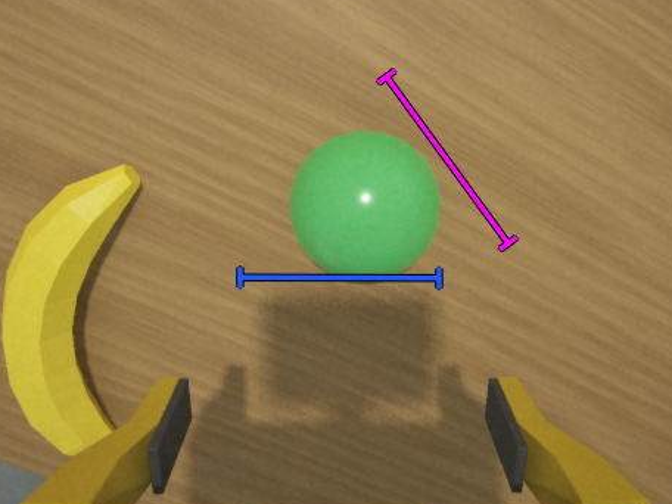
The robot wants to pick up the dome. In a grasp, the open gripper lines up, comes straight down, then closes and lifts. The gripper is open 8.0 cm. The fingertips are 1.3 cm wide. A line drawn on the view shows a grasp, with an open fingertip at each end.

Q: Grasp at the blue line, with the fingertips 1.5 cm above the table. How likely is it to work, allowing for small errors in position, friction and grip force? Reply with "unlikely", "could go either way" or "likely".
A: unlikely
